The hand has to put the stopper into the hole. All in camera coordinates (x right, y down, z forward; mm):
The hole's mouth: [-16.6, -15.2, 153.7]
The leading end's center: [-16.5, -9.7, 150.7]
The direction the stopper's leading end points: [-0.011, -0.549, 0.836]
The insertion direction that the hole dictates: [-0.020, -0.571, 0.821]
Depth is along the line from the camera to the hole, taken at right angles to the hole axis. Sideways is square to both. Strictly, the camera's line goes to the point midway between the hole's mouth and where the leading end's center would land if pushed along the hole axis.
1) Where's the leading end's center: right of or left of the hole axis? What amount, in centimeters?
0.05 cm right

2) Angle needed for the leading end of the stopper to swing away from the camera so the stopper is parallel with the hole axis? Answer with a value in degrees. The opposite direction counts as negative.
-1

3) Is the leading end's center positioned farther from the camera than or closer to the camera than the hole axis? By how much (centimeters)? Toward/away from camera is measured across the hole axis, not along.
0.27 cm farther

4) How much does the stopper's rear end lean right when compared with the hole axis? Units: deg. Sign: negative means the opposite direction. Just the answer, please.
-1
